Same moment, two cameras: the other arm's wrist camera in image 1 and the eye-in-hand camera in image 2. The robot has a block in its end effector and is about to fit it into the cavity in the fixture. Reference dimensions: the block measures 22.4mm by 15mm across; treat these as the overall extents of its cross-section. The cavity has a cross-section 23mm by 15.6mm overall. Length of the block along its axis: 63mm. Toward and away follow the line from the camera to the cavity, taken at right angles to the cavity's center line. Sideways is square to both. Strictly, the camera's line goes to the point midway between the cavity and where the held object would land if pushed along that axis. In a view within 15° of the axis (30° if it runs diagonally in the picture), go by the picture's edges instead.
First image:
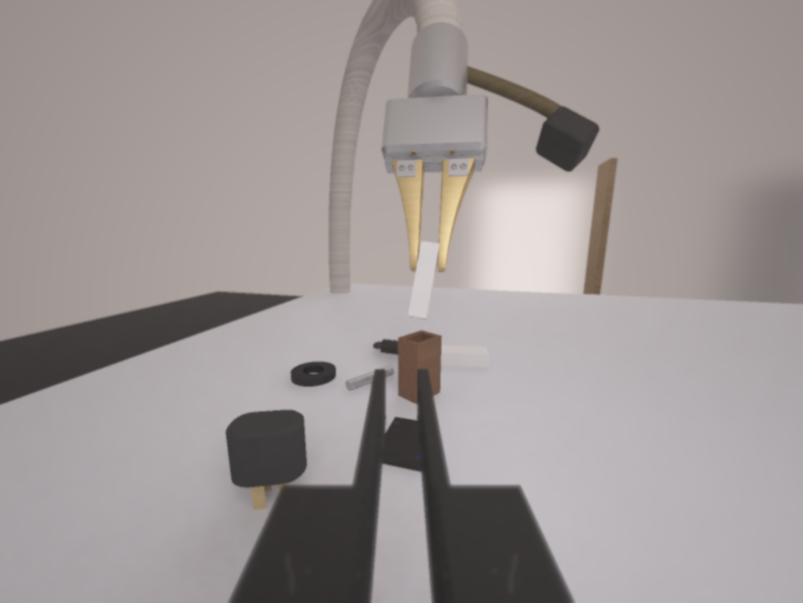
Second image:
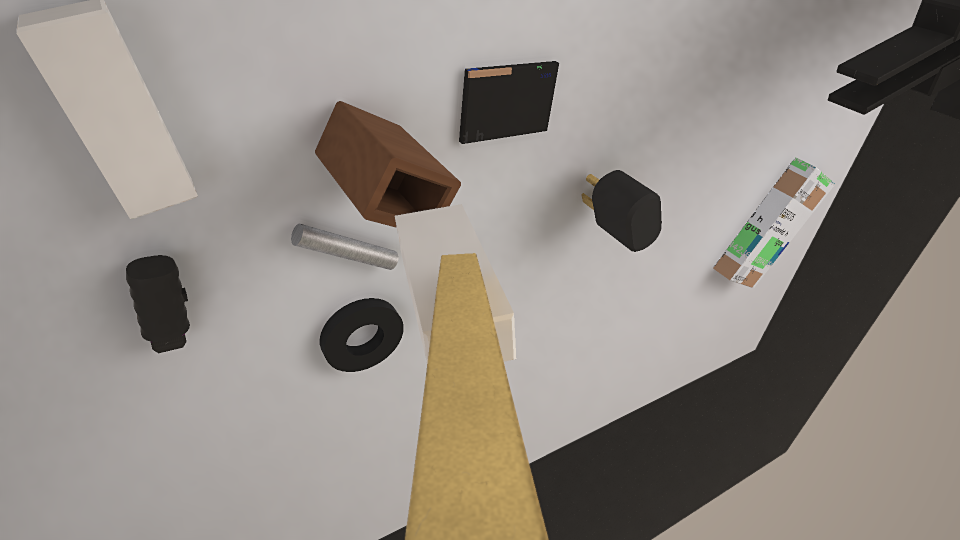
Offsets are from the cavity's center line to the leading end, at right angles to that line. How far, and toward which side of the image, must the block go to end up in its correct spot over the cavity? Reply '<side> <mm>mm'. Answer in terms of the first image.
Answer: right 2mm
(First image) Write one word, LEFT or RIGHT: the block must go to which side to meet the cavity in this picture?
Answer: RIGHT
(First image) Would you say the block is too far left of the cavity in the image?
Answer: Yes
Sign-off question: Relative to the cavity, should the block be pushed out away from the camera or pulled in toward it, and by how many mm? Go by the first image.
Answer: In toward the camera, 2 mm
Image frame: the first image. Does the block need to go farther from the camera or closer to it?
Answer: Closer to the camera, by 2 mm.
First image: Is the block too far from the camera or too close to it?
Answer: Too far from the camera, by 2 mm.
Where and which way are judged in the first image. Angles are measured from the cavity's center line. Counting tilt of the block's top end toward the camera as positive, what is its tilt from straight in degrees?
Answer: -16°
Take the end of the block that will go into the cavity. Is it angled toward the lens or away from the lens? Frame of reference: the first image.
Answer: Toward the lens
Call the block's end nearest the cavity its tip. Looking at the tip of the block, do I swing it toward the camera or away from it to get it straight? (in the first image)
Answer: Away
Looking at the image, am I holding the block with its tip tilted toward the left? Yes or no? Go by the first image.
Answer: Yes
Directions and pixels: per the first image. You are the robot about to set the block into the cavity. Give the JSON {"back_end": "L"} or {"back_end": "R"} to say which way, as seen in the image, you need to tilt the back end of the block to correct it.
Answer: {"back_end": "L"}
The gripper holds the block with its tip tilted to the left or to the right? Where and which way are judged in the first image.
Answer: The tip is tilted to the left.
